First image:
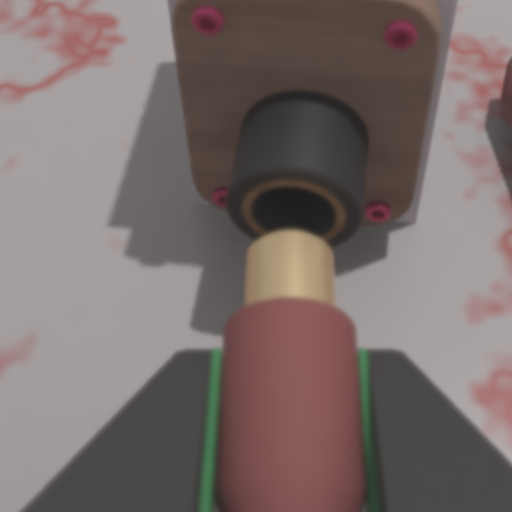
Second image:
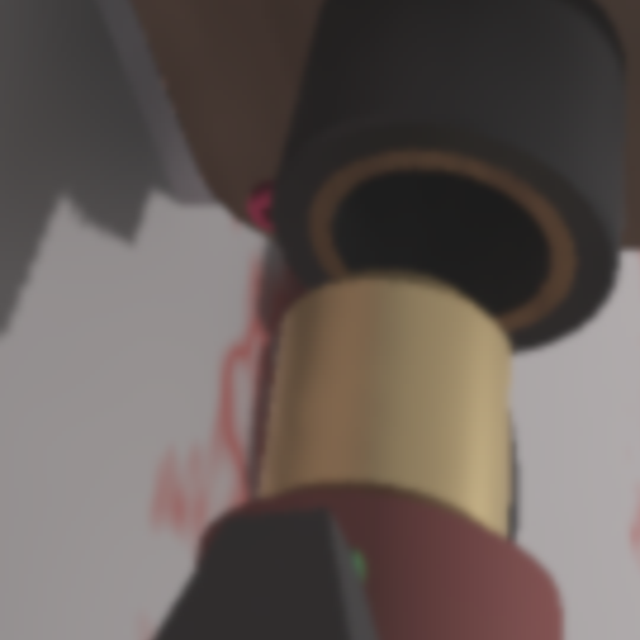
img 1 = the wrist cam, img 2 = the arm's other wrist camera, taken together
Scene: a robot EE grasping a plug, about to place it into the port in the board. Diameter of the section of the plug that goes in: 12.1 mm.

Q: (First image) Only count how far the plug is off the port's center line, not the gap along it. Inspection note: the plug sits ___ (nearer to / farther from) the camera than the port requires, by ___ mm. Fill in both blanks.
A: Farther from, 2 mm
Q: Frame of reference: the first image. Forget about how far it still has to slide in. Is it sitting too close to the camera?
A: No
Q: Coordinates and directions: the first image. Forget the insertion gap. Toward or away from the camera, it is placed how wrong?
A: Too far away from the camera
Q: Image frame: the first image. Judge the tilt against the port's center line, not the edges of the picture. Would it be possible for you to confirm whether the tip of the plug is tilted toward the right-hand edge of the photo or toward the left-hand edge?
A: It is tilted toward the left-hand edge.
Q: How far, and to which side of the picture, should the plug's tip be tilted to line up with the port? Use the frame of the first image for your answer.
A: 7° to the right
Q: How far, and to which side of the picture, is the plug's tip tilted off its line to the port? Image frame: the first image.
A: 7° to the left
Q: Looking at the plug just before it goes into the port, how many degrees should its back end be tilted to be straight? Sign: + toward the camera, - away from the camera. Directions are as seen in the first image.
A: -3°
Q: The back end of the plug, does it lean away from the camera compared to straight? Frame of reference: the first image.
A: No
